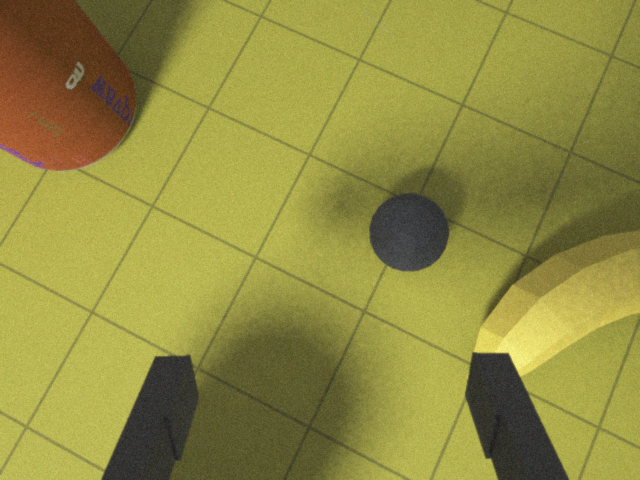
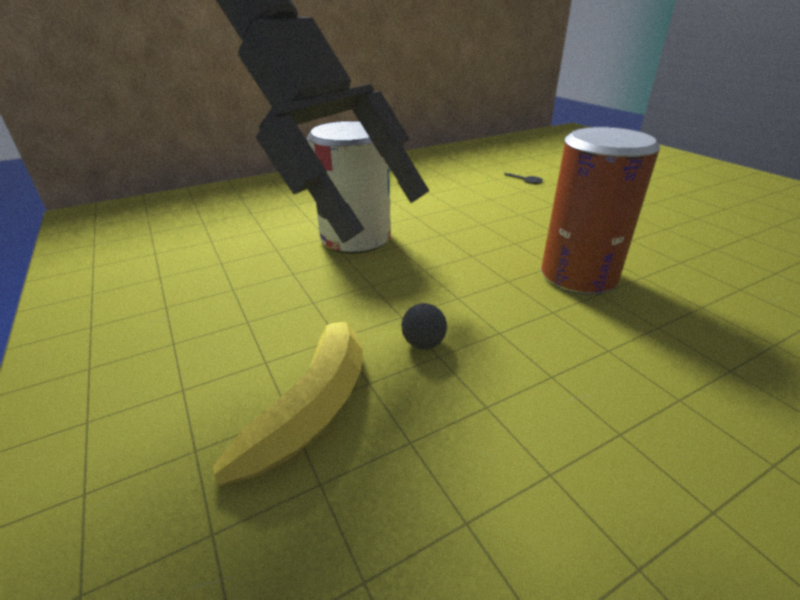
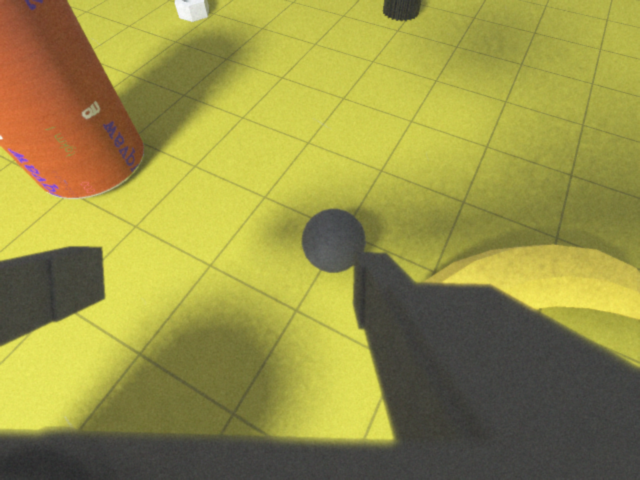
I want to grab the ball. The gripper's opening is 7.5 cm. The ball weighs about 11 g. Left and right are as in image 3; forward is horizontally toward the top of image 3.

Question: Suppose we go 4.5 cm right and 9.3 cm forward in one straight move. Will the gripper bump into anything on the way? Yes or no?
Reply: No
